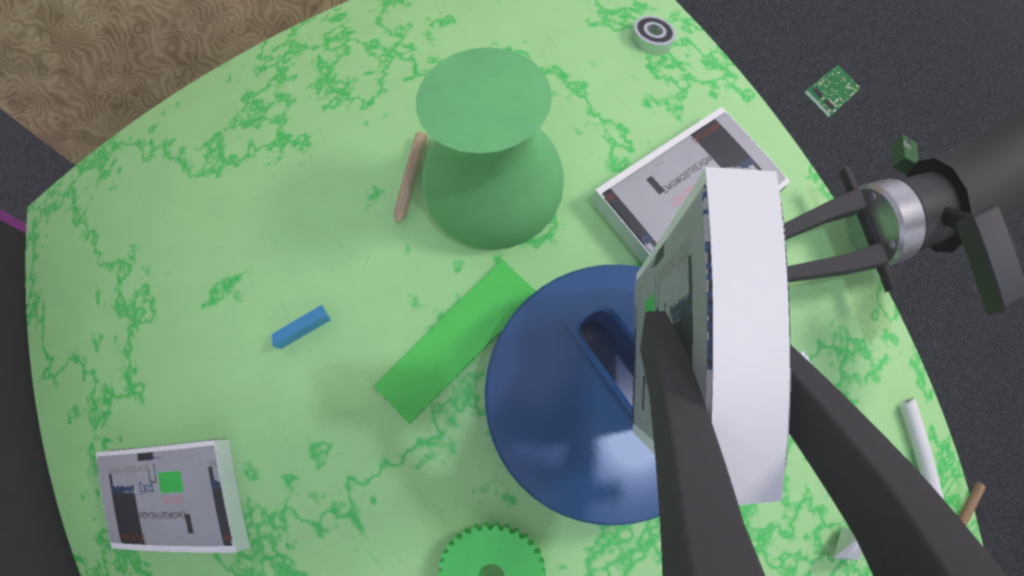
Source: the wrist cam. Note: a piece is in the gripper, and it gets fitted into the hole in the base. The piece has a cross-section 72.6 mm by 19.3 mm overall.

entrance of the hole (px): (631, 371)
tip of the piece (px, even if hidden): (654, 351)
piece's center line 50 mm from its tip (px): (678, 346)
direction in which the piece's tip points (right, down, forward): [0.12, 0.20, 0.97]
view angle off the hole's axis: 14.0°
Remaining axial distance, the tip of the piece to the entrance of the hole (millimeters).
Hard to tell from nearly end-on: about 17 to 43 mm. A look from the side would help.
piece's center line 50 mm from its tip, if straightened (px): (691, 331)
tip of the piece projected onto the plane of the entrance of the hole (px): (637, 361)
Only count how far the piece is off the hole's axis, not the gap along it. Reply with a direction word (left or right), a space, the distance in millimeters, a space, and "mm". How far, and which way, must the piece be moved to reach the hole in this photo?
left 3.4 mm
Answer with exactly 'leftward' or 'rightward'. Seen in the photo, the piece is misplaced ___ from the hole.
rightward
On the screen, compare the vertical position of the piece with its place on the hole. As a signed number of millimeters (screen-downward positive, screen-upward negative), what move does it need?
+5.2 mm
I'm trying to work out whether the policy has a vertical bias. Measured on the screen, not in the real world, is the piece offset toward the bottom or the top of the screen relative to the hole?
Top
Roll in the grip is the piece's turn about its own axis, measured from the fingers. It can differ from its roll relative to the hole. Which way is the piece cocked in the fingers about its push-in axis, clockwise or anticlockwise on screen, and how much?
clockwise, 3.0°
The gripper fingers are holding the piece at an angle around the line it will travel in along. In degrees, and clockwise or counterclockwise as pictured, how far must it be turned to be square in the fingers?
3.0 degrees, counterclockwise
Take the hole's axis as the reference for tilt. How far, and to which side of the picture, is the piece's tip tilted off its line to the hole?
5.8° to the right
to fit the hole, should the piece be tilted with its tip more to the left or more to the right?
left
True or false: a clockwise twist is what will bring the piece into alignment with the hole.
False
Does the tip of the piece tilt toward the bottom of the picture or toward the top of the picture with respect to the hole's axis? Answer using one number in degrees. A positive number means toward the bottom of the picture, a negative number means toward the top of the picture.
-6.0
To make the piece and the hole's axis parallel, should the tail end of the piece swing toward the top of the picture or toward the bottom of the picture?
up
